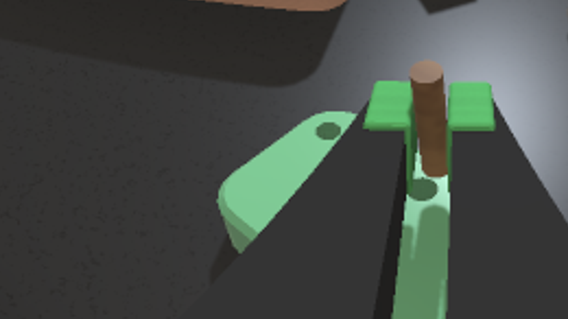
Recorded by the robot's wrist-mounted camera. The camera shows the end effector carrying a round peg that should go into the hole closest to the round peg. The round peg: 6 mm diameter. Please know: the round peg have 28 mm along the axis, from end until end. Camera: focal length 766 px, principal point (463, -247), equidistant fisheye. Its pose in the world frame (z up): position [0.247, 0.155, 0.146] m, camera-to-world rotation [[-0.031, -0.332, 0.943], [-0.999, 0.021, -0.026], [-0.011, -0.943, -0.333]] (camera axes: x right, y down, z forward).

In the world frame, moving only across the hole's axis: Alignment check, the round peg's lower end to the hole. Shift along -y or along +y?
+y
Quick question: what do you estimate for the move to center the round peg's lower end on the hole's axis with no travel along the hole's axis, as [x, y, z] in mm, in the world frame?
[-0.1, 3.2, 0.0]
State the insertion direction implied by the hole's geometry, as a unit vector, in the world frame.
[0.00, 0.00, -1.00]
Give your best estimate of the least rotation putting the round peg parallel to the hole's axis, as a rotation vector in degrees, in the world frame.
[2, 1, 0]
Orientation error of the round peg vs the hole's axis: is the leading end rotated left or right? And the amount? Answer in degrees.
2.0 deg right
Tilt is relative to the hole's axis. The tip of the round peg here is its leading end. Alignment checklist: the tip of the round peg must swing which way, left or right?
left
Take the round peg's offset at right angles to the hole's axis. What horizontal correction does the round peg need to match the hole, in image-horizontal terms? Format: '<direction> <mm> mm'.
left 3 mm
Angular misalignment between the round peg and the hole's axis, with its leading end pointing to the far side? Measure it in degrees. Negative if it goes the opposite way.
1.4
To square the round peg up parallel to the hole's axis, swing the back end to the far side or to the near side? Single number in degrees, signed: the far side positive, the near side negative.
1.4
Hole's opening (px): (422, 189)
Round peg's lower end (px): (436, 167)
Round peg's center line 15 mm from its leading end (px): (431, 119)
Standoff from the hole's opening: 7 mm
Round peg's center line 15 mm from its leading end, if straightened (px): (434, 118)
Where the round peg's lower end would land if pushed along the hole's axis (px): (437, 188)
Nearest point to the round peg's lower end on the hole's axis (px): (420, 167)
